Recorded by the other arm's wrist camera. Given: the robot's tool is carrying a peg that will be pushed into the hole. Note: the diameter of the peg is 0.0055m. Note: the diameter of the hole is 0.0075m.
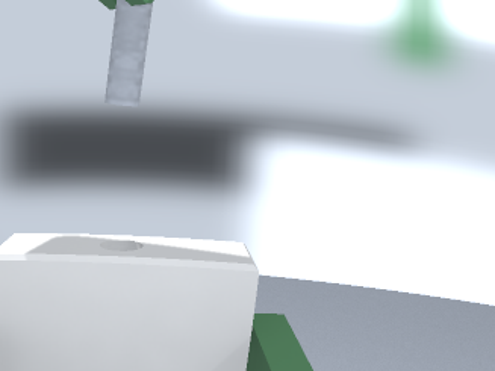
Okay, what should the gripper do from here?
Tilt the peg's tail end 5° left and 6° away from the camera, pivoting on its tip. Then slide it straight in.

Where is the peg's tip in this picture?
[121, 103]

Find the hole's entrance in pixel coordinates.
[121, 245]

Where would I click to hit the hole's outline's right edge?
[143, 245]

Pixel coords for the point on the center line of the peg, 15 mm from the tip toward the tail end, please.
[133, 13]

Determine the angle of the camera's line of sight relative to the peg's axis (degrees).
84°

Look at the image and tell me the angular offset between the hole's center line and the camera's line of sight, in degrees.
75°

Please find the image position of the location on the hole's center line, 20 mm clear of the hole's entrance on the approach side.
[124, 128]

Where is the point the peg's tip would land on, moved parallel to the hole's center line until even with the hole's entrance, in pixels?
[118, 245]
